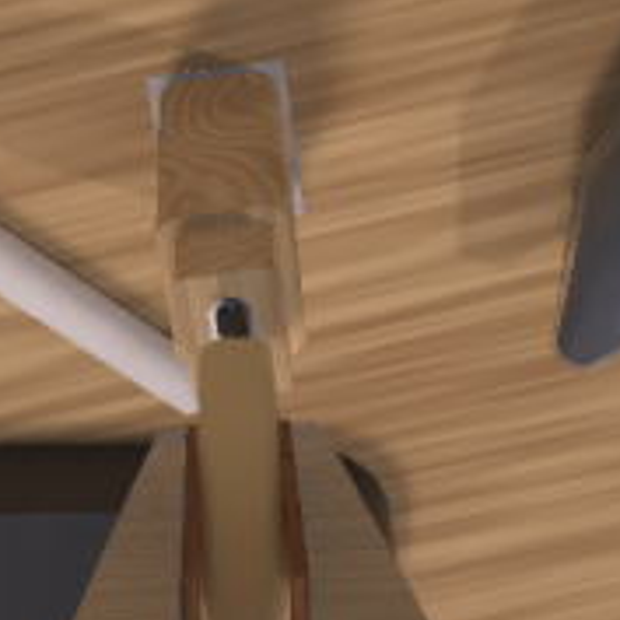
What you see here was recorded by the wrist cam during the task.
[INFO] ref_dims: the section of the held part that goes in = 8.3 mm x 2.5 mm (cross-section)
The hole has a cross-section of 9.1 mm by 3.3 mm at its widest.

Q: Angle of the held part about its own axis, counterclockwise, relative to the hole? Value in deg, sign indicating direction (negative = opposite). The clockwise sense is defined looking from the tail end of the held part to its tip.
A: -5
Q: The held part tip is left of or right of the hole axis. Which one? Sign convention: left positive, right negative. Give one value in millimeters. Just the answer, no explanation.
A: 0.0
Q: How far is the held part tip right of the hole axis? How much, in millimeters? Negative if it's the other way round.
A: 0.0
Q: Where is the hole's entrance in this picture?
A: x=234, y=336
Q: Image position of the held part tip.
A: x=234, y=337
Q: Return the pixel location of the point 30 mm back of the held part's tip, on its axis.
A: x=243, y=556
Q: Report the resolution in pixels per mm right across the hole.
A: 9.5
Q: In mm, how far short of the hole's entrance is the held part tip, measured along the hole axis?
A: 1.1 mm
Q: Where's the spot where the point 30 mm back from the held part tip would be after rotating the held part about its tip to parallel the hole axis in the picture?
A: x=243, y=556
